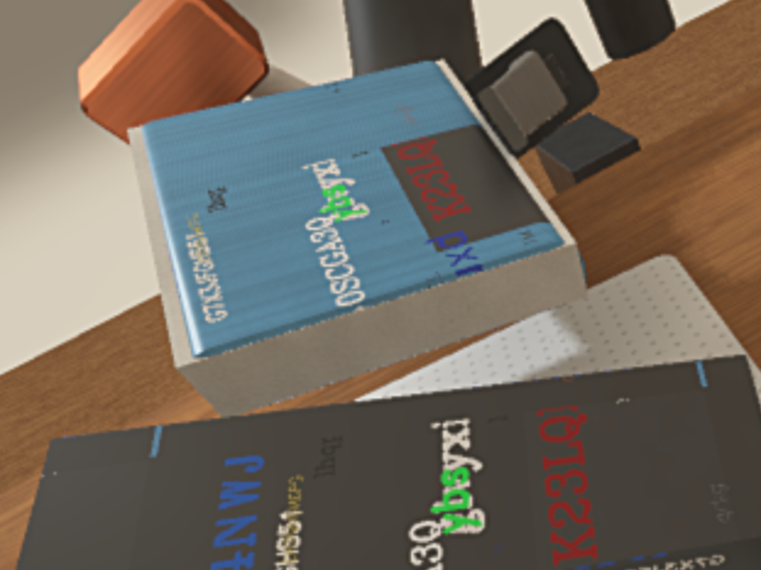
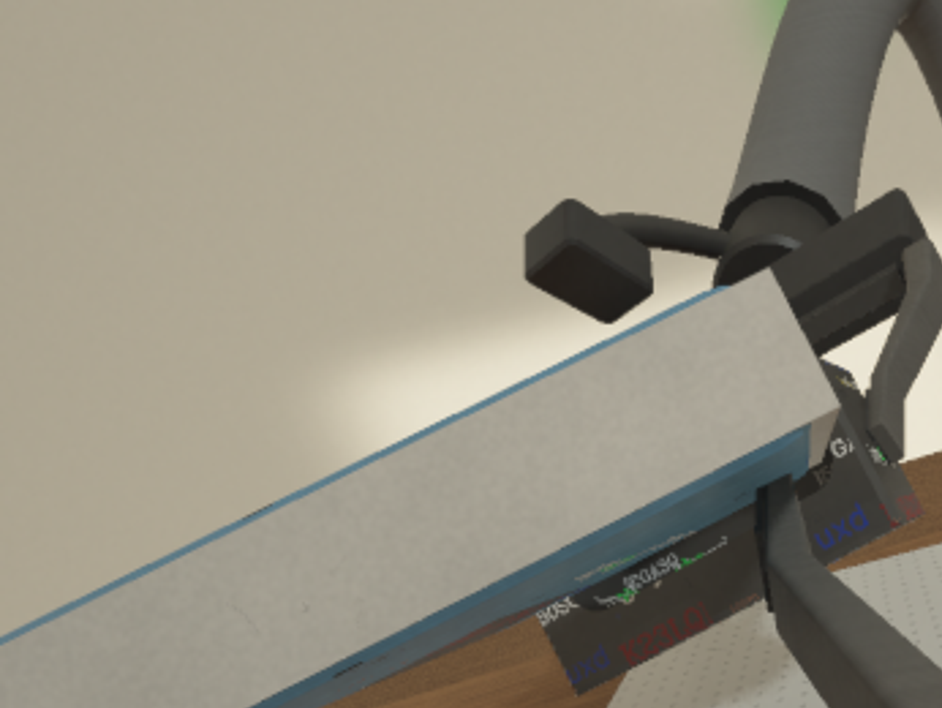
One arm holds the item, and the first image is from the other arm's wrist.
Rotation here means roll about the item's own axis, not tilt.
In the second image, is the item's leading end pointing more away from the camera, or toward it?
Away
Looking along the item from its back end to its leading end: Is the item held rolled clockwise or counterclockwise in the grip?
Counterclockwise
